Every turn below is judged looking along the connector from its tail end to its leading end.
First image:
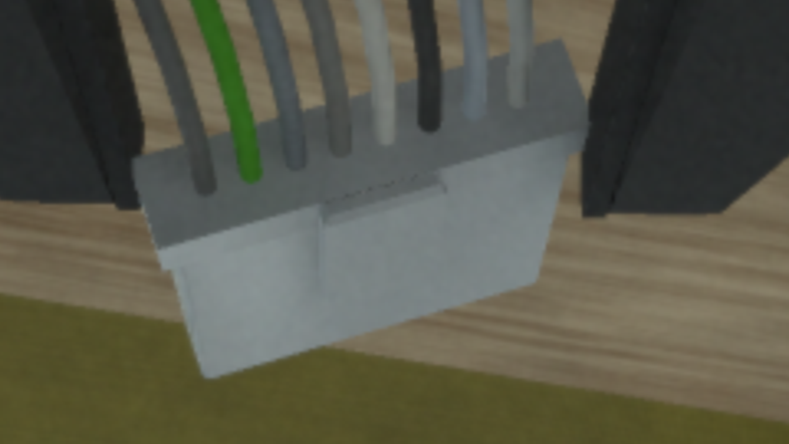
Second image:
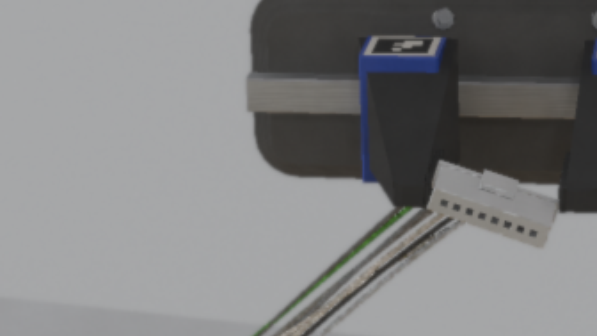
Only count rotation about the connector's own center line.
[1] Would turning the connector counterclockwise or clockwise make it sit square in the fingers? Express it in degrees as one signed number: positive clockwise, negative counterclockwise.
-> 19
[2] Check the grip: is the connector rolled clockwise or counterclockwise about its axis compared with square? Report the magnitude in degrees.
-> 19 degrees counterclockwise
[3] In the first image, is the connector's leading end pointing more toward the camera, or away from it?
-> away
